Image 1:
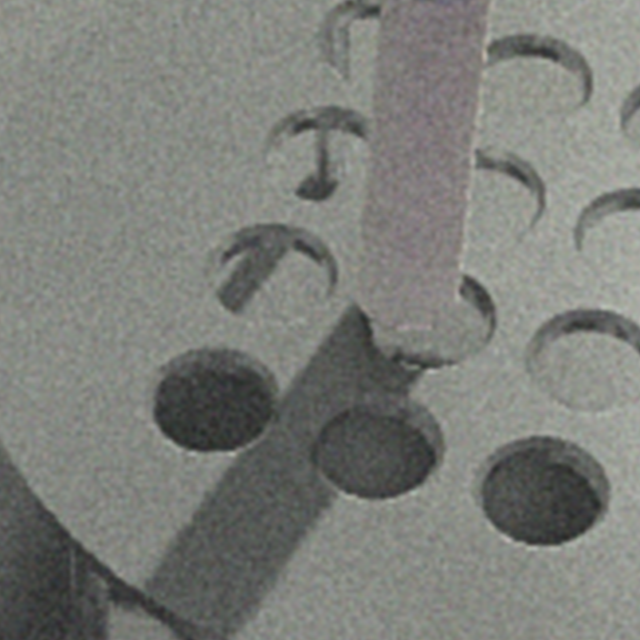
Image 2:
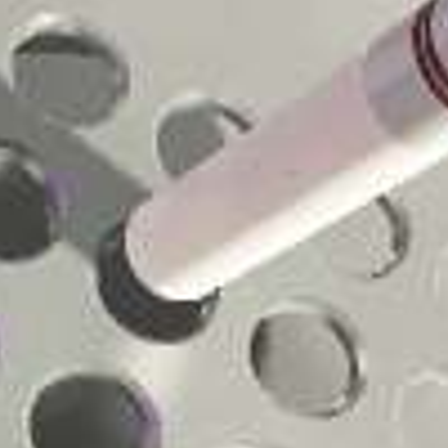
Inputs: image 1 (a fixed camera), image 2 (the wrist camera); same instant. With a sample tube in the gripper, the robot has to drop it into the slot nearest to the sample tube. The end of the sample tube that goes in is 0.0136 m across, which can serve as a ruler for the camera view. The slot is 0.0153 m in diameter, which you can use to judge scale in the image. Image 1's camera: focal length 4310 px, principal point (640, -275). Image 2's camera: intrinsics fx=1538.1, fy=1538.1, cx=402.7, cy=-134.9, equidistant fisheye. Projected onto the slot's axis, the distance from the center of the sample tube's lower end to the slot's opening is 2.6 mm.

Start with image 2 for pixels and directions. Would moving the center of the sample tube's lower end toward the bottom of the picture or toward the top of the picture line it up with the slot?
down
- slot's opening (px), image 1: (430, 317)

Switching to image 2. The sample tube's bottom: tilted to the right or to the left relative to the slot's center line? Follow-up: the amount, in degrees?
left, 9.0°

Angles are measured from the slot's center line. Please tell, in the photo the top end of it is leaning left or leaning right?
right
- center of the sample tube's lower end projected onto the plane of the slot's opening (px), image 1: (405, 311)
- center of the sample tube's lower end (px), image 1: (405, 298)
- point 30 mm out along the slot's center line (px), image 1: (438, 165)
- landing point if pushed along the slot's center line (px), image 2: (163, 258)

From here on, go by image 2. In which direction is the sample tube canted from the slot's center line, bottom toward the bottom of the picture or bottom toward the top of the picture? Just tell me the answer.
up

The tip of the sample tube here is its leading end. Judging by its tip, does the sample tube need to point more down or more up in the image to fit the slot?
down
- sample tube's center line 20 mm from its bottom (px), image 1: (418, 180)
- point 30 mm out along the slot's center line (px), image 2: (240, 184)
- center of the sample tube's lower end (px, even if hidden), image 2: (170, 251)
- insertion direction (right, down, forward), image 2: [-0.44, 0.57, 0.69]
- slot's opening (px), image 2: (155, 280)

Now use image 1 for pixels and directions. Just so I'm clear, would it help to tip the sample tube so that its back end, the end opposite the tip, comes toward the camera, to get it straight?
Yes

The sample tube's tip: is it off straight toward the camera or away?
Toward, by 9.0°.
